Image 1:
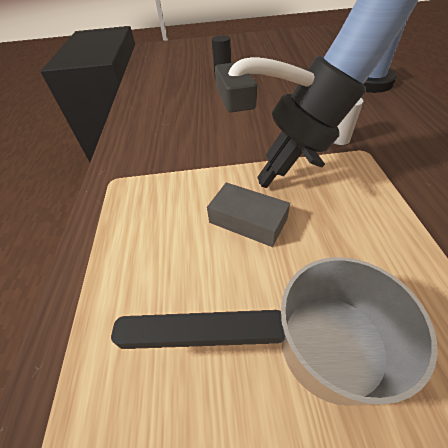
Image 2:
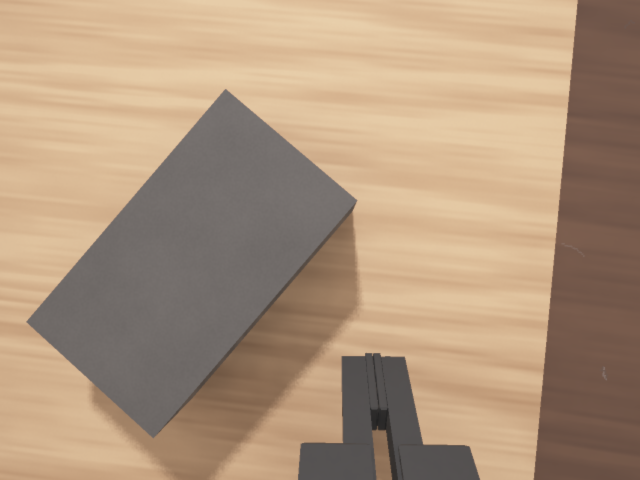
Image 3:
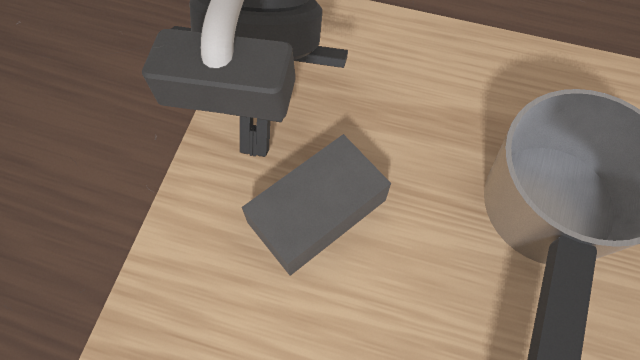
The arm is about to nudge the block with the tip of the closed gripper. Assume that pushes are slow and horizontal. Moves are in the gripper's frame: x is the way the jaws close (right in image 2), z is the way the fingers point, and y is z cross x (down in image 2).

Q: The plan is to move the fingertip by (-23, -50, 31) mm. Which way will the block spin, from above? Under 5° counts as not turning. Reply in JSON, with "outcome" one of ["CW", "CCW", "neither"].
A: {"outcome": "CCW"}
